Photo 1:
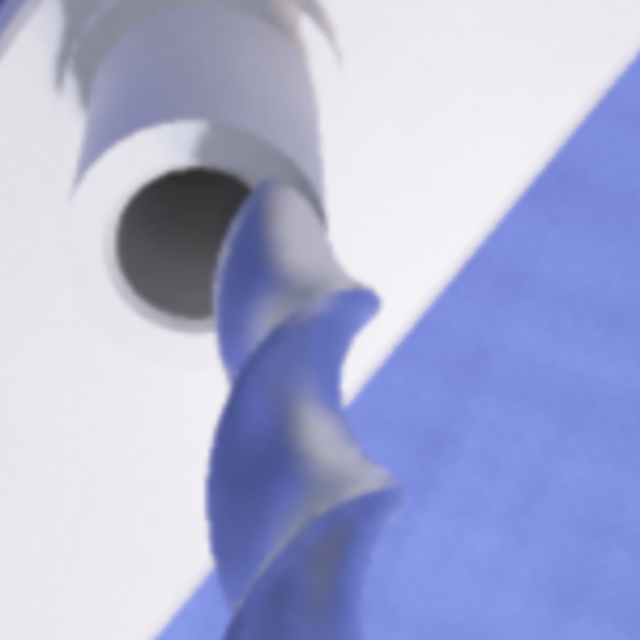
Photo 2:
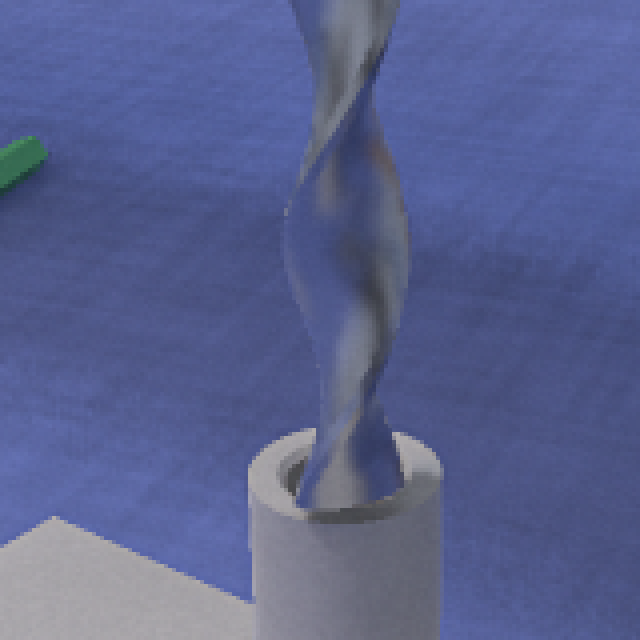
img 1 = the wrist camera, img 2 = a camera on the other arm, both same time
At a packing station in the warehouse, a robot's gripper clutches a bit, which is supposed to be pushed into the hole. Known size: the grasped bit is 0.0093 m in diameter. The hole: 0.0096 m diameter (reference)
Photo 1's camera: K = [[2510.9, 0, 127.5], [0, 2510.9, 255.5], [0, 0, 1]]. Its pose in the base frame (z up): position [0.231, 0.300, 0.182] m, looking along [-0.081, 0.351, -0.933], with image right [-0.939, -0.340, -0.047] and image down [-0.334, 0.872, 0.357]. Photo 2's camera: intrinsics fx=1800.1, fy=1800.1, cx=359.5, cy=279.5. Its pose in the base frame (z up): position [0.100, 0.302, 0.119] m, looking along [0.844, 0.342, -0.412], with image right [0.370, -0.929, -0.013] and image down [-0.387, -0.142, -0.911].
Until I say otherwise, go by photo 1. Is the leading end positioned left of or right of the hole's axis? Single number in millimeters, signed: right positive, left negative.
6
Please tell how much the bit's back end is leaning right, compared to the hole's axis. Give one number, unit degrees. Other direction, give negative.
0
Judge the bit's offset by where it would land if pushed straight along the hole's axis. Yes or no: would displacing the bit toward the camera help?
No
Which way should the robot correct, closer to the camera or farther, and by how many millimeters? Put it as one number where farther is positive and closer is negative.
+1 mm
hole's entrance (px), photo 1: (195, 248)
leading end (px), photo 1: (295, 249)
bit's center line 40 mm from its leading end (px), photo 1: (309, 582)
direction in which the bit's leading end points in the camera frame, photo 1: [0.05, -0.36, 0.93]
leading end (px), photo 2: (350, 492)
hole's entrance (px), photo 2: (344, 472)
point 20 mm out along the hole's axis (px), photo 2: (340, 242)
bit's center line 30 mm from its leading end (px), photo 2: (343, 122)
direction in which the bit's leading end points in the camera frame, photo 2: [0.01, 0.91, 0.41]
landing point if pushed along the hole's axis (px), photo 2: (350, 510)
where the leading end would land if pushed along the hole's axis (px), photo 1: (294, 239)
